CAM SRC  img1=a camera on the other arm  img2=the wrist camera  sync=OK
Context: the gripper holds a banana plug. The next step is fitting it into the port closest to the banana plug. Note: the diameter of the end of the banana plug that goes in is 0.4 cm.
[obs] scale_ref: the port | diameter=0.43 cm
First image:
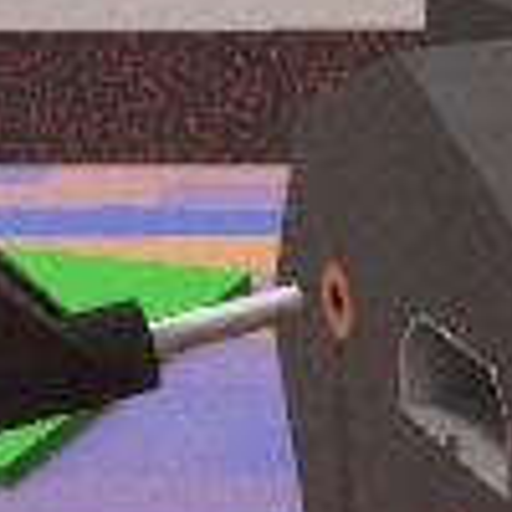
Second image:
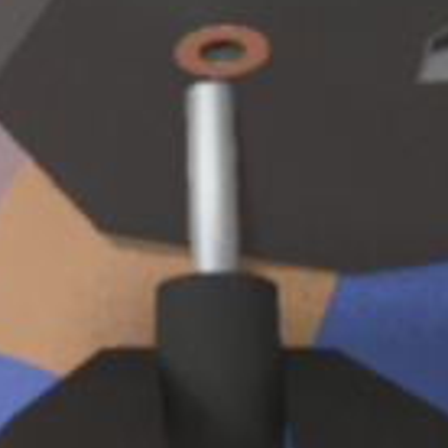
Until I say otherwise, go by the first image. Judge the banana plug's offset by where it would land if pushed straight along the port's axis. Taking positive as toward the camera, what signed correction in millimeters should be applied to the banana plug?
+1.2 mm
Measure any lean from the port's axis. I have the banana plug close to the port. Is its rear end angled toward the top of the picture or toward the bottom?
Bottom
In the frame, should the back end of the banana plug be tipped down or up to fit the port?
up
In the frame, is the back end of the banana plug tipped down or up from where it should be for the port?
down
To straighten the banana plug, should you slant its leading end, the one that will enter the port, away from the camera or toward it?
away
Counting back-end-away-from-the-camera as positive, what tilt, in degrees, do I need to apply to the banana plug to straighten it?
-4 degrees
